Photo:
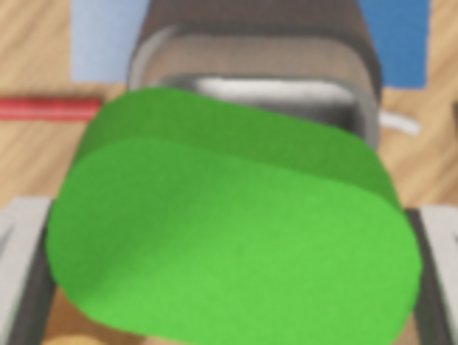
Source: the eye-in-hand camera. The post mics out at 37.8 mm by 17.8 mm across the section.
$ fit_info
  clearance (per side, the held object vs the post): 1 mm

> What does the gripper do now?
Swing the held object's rear end 4° away from the viewer, pivoting on its leading end. Twist it 13° anticlockwise, as seen from its rear end. Shift the held object 2.9 mm to the right. Then push it straight on.
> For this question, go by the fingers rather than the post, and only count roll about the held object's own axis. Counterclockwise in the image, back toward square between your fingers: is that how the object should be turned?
Yes
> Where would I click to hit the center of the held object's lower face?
x=234, y=189
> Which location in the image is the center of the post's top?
x=255, y=131
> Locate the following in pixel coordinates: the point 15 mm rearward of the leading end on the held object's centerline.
x=234, y=234
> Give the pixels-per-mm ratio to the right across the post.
6.7
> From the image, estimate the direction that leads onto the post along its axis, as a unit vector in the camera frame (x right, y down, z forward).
[-0.02, -0.19, 0.98]
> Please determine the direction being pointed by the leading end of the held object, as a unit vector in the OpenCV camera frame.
[-0.03, -0.13, 0.99]
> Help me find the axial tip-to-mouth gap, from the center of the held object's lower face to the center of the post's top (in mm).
20.9
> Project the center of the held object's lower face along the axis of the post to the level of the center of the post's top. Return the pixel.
x=236, y=131
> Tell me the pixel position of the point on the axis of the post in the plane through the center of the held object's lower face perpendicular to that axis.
x=256, y=189
